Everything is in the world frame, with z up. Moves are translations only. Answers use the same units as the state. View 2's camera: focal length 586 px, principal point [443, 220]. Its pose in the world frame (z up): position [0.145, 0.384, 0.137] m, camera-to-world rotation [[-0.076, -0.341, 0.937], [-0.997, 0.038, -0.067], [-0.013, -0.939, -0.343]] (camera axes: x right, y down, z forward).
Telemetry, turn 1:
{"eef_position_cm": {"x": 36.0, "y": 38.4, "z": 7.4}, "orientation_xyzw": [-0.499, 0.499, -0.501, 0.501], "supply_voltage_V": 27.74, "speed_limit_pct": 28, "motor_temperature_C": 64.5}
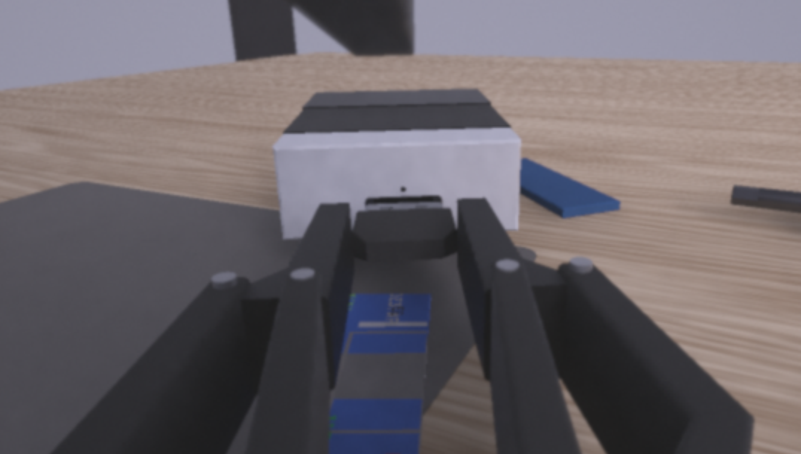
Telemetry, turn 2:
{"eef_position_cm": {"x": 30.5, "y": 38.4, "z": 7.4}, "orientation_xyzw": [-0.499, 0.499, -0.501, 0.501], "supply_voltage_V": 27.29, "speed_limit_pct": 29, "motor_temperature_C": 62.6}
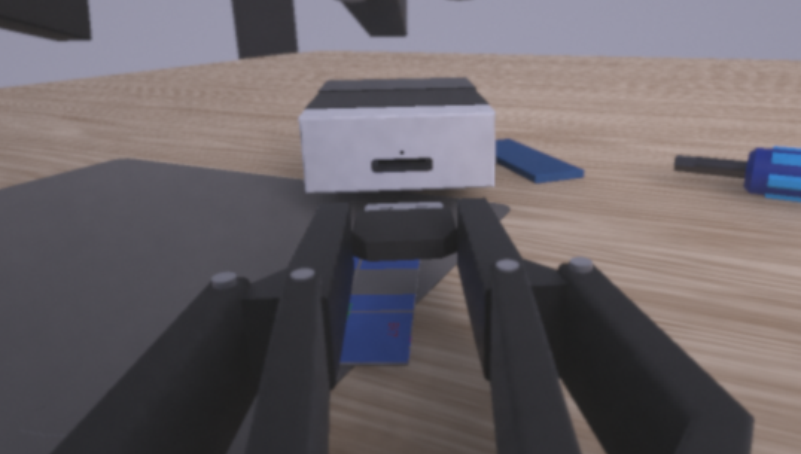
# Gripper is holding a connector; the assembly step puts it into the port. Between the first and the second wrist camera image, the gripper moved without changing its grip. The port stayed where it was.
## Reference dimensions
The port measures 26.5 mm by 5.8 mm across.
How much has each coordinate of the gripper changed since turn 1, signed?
{"x": -5.5, "y": 0.0, "z": 0.0}
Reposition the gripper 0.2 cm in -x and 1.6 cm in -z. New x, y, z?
{"x": 30.3, "y": 38.4, "z": 5.8}
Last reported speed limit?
29%
